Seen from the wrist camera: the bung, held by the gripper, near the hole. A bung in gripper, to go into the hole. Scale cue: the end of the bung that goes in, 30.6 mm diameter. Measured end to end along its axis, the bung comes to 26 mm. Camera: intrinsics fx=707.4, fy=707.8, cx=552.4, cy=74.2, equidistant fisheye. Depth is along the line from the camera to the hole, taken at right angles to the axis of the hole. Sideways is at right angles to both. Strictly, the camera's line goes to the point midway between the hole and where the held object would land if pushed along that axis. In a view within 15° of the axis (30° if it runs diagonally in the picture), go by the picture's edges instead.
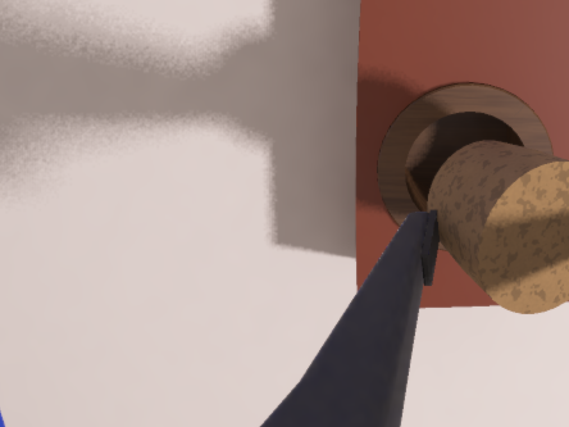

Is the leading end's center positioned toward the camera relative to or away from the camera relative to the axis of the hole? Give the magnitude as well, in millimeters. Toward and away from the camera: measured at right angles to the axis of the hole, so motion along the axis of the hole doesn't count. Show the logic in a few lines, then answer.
Leading end at (481, 198), hole at (467, 172)
Gap along the axis ≈ 15.4 mm
Pushed straight in, it lands at (470, 175)
Its miss has a component of 4.0 px away from the camera
Scale that way ≈ 3.78 px/mm
Offset = 4.0 / 3.78 = 1.1 mm
Final answer: away, 1.1 mm
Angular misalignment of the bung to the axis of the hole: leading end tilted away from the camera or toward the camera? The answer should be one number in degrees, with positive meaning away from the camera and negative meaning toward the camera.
-8
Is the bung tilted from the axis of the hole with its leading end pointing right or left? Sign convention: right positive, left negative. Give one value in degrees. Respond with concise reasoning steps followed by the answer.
Leading end at (481, 198)
20 mm back along its center line: (531, 229)
If it were straight, that would be at (498, 235)
The difference has a component of 32.3 px right
At about 4.95 px/mm, that's 32.3 / 4.95 = 6.5 mm
Its tail end leans asin(6.5 / 20) = 19° that way, so its leading end points left
Final answer: -19
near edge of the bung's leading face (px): (461, 148)
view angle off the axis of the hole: 22°
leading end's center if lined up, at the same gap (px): (478, 195)
